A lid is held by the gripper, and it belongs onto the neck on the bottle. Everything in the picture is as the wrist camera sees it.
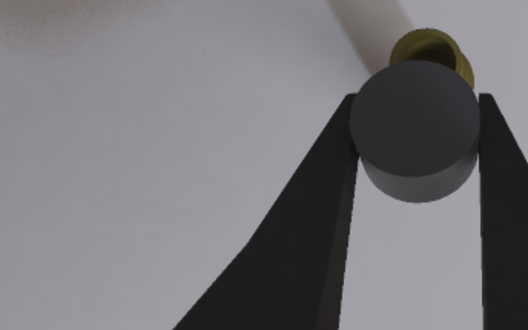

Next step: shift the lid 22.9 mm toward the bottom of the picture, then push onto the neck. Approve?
No. That move goes the wrong way. Swing the lid's back end 15 degrees toward the bottom of the picture, pivoting on its leading end. Move the lid 22.9 mm toward the top of the picture. Then push it straight on.
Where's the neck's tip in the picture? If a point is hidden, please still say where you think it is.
(426, 62)
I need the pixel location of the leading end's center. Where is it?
(420, 146)
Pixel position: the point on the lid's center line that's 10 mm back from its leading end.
(416, 125)
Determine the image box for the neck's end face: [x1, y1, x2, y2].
[389, 27, 463, 98]
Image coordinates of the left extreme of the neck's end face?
(389, 62)
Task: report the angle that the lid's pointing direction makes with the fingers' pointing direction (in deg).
75 degrees
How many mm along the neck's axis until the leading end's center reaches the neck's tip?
17.3 mm
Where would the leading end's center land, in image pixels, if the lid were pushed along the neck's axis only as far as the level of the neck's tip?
(424, 157)
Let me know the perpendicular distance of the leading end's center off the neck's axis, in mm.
22.9 mm
